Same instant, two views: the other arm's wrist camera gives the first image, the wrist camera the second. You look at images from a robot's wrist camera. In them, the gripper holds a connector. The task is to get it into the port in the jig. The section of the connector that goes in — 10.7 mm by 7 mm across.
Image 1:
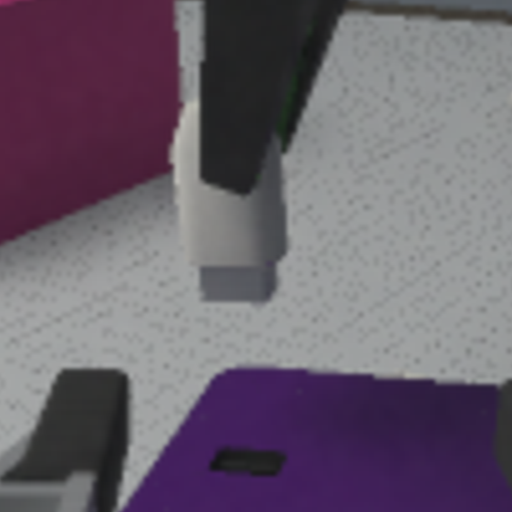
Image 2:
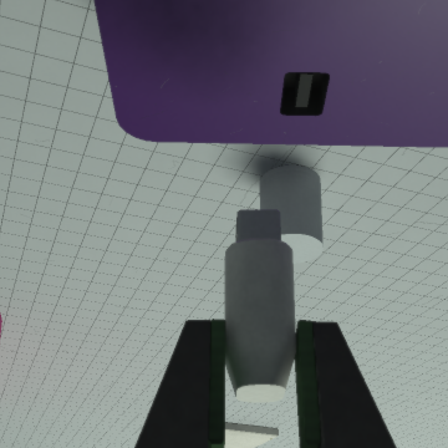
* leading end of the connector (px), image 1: (240, 294)
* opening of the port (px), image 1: (248, 461)
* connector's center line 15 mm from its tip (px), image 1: (231, 200)
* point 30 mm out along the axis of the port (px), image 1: (238, 283)
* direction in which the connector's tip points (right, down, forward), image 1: [0.09, 0.88, 0.46]
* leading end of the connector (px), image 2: (257, 224)
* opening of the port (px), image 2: (304, 94)
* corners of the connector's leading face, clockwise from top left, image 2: (237, 208), (280, 209), (275, 239), (235, 238)
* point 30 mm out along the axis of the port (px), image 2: (309, 246)
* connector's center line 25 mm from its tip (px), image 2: (259, 367)
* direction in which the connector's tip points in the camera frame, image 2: [-0.01, -0.95, 0.30]
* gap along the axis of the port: 25 mm
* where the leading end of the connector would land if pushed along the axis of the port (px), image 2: (256, 102)
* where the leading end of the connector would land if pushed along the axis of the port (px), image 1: (248, 435)

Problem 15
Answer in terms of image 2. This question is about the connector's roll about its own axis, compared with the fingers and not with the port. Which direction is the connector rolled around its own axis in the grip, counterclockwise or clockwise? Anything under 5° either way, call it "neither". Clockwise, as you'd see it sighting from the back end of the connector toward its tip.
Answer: neither

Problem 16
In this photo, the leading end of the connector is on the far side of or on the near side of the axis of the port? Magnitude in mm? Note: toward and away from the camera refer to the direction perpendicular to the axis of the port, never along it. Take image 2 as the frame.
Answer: far side, 2 mm

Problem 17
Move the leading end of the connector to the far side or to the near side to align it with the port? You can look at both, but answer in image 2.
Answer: near side

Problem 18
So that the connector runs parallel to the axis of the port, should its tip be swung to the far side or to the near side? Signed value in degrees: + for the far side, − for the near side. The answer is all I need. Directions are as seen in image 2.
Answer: 2

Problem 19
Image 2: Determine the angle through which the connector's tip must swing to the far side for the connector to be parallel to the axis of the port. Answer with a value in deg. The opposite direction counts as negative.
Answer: 2

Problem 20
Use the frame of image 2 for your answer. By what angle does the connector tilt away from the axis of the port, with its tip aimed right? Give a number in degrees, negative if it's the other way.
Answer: -1
